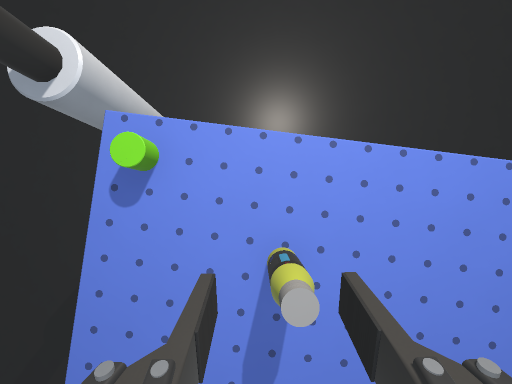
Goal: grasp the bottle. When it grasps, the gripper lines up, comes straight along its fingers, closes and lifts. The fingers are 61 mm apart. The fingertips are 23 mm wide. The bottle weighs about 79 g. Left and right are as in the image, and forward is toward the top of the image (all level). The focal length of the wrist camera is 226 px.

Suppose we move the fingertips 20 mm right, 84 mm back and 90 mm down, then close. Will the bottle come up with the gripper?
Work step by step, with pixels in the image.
Open fingertips: (257, 347) and (326, 346)
Their height above the table: 75 mm
Way in: clear.
Between the pads: nothing. They close 25 mm to the side of it.
Answer: No

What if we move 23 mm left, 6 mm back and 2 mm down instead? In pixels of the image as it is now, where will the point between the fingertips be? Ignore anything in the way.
(232, 303)

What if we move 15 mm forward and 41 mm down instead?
(272, 246)
